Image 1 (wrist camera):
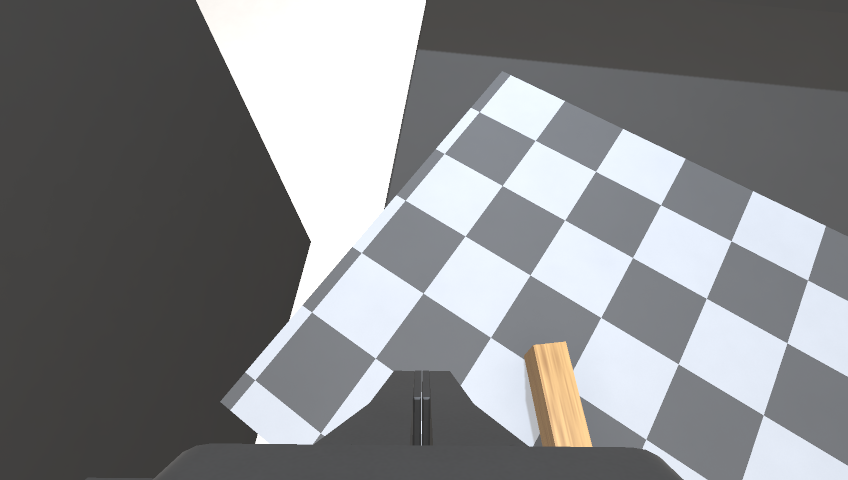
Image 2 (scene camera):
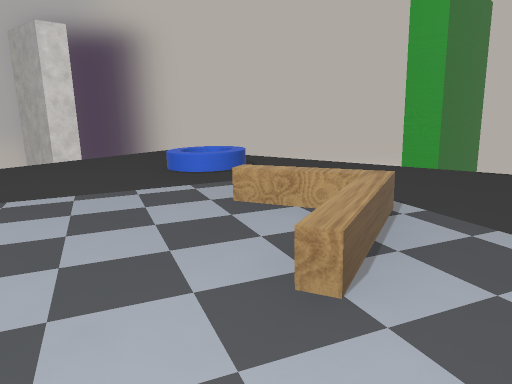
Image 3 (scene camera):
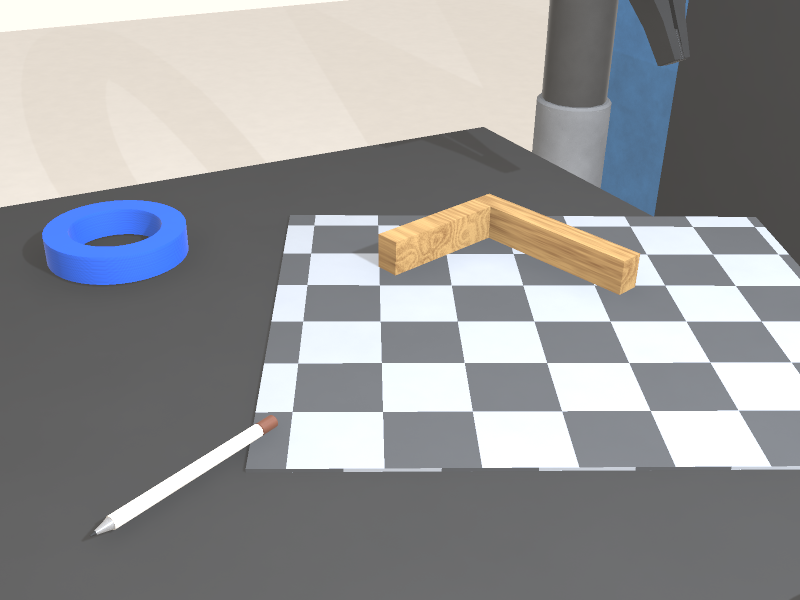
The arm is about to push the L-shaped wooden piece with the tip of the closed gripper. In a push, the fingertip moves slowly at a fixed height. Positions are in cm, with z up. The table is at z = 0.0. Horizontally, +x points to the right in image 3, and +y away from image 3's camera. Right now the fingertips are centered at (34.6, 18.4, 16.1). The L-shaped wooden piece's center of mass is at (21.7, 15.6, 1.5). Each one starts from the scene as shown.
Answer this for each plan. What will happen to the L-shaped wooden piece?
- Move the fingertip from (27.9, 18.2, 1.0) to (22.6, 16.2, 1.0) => It slides along with almost no turn.
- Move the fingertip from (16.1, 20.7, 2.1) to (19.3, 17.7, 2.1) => It slides along with almost no turn.
